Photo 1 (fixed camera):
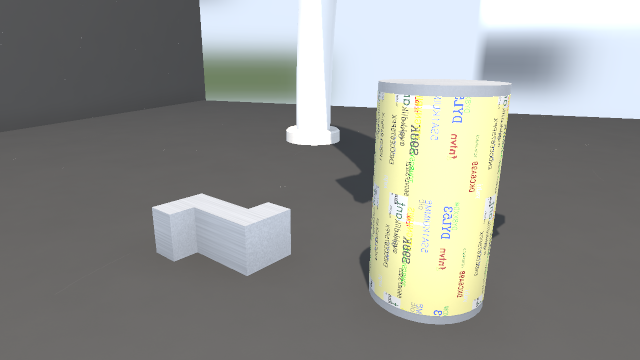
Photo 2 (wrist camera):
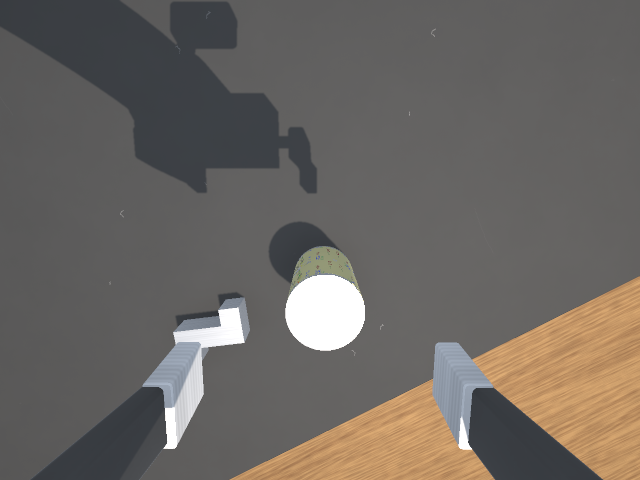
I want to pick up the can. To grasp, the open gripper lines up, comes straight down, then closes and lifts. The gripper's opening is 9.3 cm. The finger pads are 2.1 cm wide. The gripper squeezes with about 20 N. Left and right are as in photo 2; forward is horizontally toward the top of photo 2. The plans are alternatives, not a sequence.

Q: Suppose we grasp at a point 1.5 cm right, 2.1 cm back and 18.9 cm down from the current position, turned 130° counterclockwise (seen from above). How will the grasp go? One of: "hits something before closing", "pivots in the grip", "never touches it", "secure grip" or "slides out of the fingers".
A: secure grip

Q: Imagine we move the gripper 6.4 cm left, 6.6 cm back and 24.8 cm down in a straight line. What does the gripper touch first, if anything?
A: The can

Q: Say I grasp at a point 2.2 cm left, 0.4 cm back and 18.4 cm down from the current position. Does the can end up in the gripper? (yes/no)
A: no

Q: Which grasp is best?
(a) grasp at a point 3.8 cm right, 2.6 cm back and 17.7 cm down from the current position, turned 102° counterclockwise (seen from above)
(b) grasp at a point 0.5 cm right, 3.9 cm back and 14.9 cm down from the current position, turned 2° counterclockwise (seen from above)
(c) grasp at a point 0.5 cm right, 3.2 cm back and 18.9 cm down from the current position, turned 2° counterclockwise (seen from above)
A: (c)

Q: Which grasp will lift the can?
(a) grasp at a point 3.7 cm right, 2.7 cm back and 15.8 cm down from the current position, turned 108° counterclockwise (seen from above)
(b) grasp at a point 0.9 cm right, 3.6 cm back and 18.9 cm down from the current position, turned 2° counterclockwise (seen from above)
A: (b)

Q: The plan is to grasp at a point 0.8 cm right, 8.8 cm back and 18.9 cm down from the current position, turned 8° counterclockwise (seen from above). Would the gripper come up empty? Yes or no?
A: Yes

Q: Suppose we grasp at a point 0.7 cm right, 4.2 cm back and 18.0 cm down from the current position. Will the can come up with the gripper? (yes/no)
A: yes

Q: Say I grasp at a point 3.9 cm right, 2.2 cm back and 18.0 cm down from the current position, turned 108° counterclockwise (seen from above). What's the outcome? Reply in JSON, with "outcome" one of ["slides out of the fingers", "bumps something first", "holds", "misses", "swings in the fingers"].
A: {"outcome": "slides out of the fingers"}

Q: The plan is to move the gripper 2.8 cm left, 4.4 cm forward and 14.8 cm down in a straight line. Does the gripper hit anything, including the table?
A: No

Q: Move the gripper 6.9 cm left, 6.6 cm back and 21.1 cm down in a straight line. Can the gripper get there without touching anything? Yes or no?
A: No
